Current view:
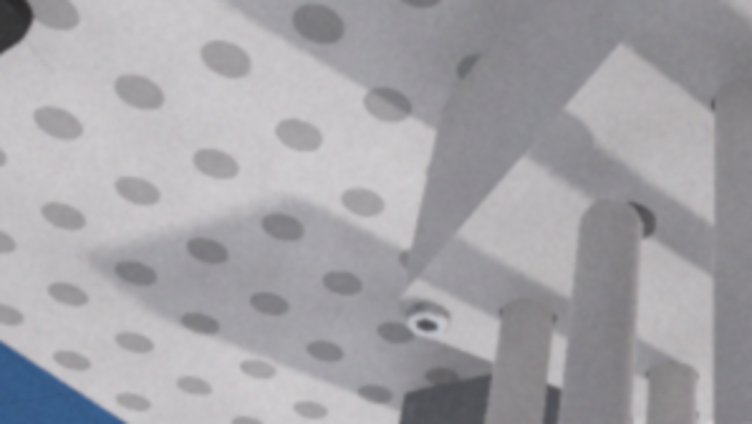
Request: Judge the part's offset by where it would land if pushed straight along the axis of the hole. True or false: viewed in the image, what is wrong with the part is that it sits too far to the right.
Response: False
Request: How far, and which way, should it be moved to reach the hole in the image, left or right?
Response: 1.9 mm right
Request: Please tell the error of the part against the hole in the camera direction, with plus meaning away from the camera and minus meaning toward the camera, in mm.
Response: -9.9 mm
